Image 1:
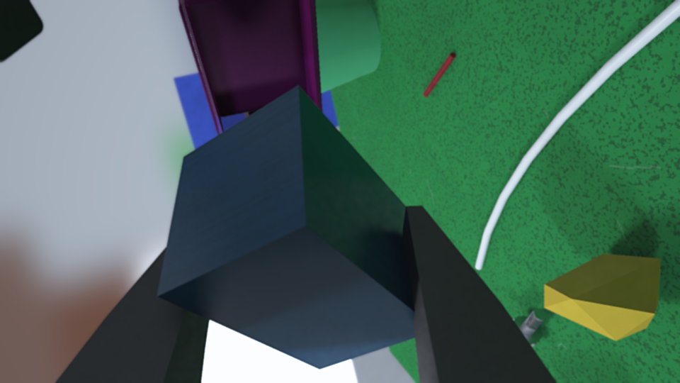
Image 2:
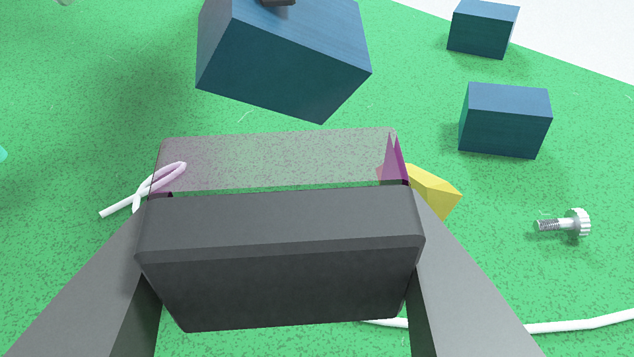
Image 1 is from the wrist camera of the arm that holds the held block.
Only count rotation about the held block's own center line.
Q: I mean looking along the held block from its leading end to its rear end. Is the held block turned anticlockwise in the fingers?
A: No

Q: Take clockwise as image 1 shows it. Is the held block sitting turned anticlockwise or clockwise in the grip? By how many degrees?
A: Anticlockwise, 31.3°

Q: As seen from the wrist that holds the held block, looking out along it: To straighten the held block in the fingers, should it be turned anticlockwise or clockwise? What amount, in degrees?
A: Clockwise, 31.3°
